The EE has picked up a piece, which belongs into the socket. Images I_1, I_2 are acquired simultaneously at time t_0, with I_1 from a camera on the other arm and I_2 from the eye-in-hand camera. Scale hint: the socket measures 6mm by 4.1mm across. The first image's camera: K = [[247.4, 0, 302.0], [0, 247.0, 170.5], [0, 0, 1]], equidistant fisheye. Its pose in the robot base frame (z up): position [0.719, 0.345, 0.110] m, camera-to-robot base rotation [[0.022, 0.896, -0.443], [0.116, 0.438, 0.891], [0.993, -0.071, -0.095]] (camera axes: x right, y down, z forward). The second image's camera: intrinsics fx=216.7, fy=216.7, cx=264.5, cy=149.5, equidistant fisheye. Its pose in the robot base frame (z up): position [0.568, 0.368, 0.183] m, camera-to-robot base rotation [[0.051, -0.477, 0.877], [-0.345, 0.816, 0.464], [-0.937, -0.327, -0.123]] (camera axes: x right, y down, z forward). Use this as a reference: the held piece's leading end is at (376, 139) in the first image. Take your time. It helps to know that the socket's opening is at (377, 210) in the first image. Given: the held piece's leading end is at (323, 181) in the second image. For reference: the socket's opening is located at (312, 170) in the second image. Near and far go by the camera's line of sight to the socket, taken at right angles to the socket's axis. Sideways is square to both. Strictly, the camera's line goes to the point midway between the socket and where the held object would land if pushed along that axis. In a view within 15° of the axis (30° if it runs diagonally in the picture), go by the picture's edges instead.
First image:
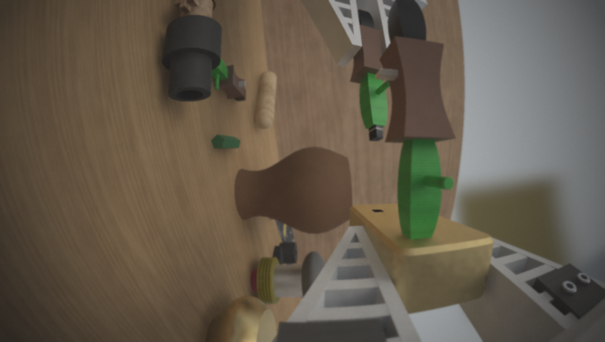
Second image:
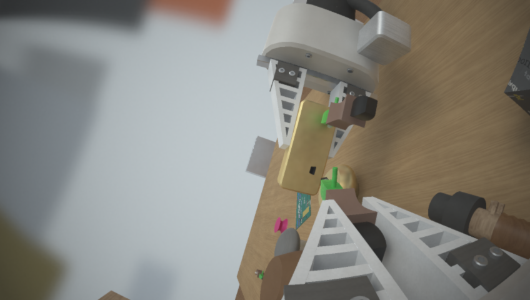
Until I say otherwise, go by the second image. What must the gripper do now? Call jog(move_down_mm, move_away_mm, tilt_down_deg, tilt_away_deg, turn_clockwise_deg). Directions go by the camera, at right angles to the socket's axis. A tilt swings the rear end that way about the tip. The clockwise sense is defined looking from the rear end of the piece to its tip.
jog(-3.2, -0.3, -10, -2, 16)
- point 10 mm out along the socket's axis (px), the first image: (378, 185)
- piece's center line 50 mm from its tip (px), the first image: (364, 39)
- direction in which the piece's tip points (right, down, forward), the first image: [0.00, 0.99, -0.16]
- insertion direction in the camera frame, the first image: [0.01, 1.00, 0.02]
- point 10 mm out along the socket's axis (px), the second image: (316, 172)
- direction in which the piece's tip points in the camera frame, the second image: [0.00, -0.20, 0.98]
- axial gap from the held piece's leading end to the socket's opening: 27.9 mm
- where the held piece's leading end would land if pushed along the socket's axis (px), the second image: (310, 174)
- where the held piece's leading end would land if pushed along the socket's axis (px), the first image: (376, 209)

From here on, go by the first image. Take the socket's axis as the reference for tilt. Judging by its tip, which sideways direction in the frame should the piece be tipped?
Left
